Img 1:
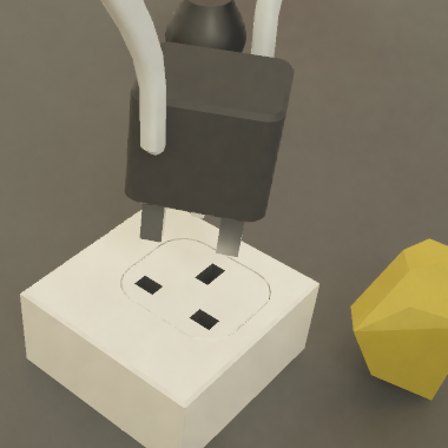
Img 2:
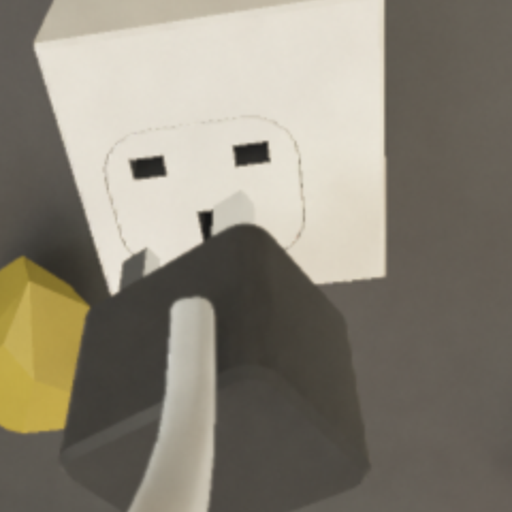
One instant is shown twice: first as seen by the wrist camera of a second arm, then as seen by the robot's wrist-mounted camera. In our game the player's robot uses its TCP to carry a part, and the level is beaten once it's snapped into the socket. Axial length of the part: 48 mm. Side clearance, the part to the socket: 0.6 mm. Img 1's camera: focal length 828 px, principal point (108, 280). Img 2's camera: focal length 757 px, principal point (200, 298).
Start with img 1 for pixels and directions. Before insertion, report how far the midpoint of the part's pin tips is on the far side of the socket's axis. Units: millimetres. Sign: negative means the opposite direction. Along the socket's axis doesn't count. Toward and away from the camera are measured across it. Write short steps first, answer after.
Img 1: tip at (195, 225), socket at (195, 286)
Img 2: tip at (216, 263), socket at (206, 199)
Let g be the gap along the axis, d the offset away from img 1's camera, and s the offset to the right in img 1
s ≈ -1.7 mm
In img 1 it looks 17.8 mm out along the axis: 0.73 g + 0.69 d = 17.8
In img 2 it looks 2.2 mm across the axis (right is positive): 0.71 d - 0.71 s = 2.2
Solving: g = 23.1 mm, d = 1.4 mm
=> +1.4
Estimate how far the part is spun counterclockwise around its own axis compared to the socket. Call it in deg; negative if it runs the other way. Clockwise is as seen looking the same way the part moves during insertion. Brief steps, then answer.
Across its tip, its midline runs from (148, 216) to (242, 234)
Matched to the socket, that would run from (158, 204) to (233, 247)
So it's rolled about 28° counterclockwise
=> +28
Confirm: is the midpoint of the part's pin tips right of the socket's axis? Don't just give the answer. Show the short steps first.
Tip at (195, 225), socket at (195, 286)
Gap along the axis ≈ 23.2 mm
Pushed straight in, it lands at (190, 282)
Its miss has a component of 5.6 px left
Scale that way ≈ 3.22 px/mm
Offset = 5.6 / 3.22 = 1.7 mm
=> no
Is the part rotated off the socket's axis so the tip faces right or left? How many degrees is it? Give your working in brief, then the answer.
Tip at (195, 225)
30 mm back along its center line: (206, 137)
If it were straight, that would be at (202, 139)
The difference has a component of 4.1 px right
At about 3.73 px/mm, that's 4.1 / 3.73 = 1.1 mm
Its rear end leans asin(1.1 / 30) = 2° that way, so its tip points left
=> 2° left
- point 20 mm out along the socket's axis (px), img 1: (199, 237)
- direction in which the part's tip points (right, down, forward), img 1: [-0.04, 0.75, 0.67]
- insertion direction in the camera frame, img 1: [0.00, 0.73, 0.68]
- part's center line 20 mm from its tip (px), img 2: (215, 336)
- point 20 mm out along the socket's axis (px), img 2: (205, 254)
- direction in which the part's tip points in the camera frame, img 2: [0.02, -0.68, 0.73]
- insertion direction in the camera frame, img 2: [0.02, -0.65, 0.76]
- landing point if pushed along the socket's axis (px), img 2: (216, 198)
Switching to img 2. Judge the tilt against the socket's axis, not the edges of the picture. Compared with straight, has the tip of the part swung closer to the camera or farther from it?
closer
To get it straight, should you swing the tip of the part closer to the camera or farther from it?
farther
